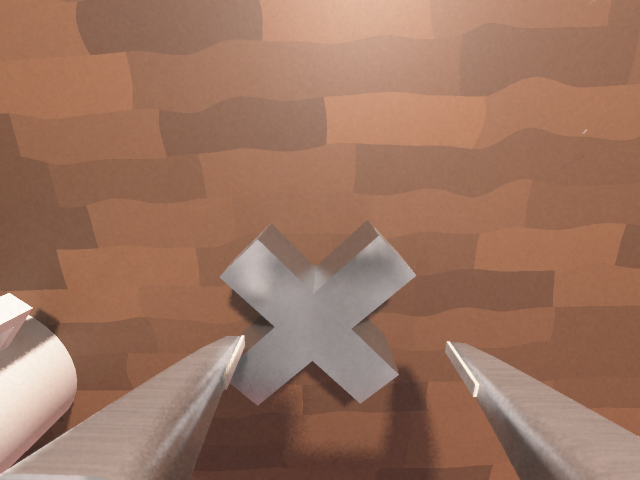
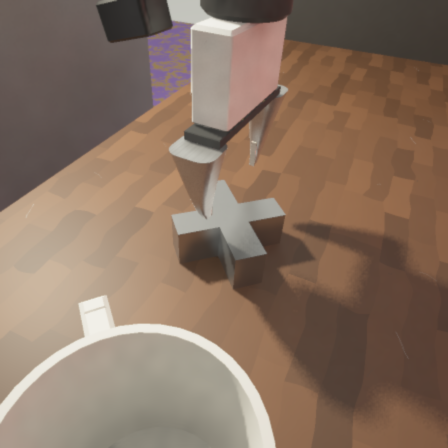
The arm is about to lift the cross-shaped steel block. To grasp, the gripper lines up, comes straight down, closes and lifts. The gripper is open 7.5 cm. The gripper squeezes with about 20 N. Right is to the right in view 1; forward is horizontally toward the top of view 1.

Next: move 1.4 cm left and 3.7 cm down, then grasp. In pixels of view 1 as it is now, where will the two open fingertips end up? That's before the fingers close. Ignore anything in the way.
[235, 297] and [387, 301]

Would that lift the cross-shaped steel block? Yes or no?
Yes
